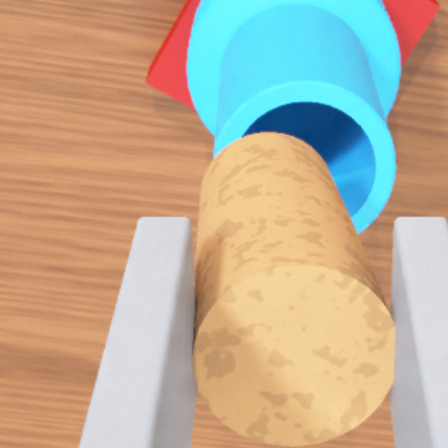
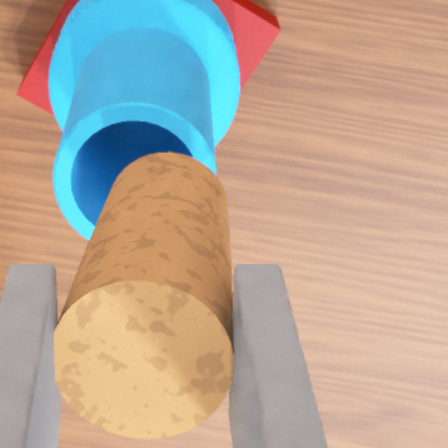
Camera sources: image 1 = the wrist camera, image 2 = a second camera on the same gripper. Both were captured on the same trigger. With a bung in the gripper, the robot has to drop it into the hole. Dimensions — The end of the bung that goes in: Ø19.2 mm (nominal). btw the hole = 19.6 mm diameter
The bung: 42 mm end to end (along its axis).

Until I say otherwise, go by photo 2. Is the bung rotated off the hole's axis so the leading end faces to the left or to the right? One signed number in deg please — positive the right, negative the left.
3
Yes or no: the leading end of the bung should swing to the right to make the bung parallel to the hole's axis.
no
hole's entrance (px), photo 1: [304, 169]
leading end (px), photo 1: [267, 195]
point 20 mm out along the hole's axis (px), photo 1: [310, 228]
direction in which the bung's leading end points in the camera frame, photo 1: [-0.09, -0.40, 0.91]
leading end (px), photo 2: [168, 208]
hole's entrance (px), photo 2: [134, 181]
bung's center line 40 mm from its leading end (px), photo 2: [143, 351]
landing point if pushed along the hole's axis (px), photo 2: [168, 183]
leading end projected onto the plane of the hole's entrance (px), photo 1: [266, 168]
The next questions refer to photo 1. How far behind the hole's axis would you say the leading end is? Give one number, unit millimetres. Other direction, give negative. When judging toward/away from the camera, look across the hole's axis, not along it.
-0.5
